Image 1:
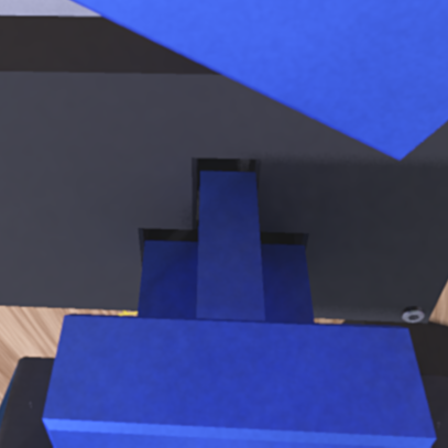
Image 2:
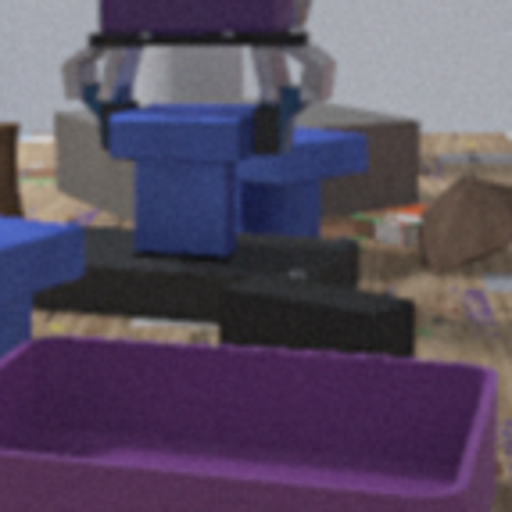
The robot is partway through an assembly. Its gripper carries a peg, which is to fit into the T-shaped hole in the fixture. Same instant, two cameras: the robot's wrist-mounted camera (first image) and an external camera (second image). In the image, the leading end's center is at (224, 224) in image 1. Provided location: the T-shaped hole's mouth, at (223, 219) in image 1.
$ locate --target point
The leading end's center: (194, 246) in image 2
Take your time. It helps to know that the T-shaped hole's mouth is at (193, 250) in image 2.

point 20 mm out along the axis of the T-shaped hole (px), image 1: (223, 293)
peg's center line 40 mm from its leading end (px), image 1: (227, 396)
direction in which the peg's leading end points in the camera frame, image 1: [0.06, -0.66, 0.75]
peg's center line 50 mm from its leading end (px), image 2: (193, 127)
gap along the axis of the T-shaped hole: 2 mm
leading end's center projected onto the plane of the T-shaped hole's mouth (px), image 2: (194, 250)
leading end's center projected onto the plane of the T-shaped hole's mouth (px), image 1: (224, 218)

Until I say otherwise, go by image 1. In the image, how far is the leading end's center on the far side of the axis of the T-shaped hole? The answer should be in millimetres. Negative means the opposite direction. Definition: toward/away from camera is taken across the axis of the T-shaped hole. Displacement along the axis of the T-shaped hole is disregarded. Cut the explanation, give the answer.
0

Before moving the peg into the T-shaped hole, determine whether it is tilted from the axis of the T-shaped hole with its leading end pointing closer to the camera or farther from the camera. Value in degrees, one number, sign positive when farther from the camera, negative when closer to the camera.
0
